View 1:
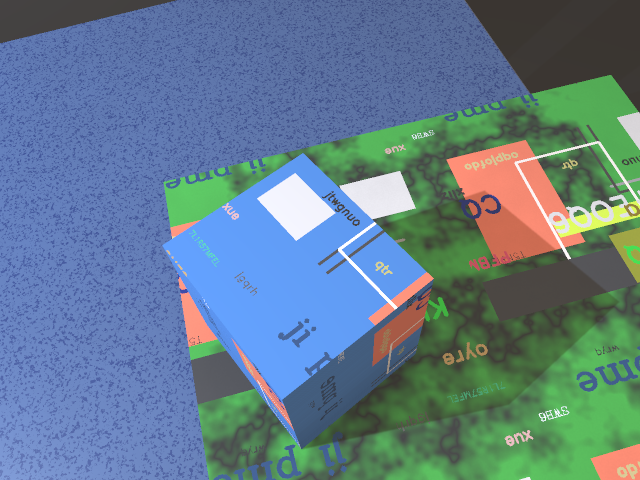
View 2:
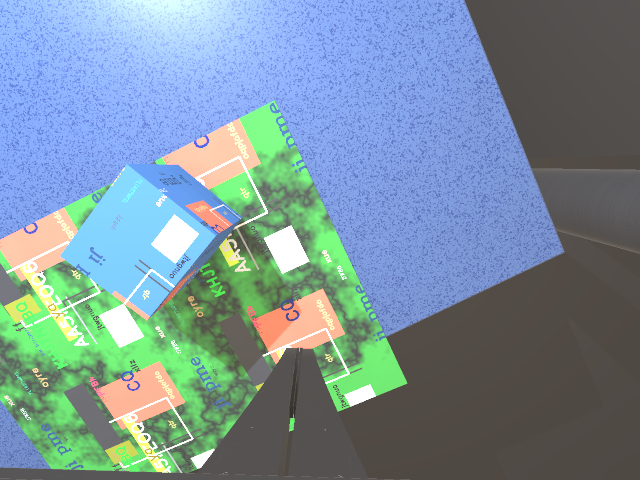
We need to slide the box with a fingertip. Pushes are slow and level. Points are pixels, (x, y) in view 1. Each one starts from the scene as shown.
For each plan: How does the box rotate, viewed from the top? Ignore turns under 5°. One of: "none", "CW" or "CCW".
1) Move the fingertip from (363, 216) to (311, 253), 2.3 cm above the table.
CCW
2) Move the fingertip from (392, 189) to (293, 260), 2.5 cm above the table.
CCW
